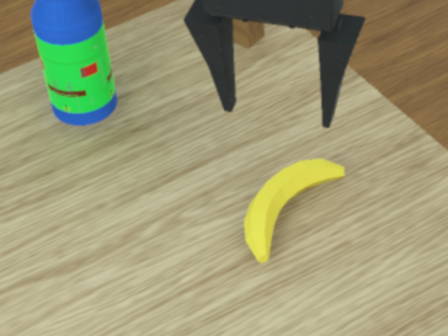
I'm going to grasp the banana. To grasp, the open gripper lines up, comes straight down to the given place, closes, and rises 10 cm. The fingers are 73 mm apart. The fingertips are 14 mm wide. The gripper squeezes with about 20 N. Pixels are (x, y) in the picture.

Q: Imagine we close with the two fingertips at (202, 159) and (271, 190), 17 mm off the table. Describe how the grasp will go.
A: A finger hits the banana on the way in.
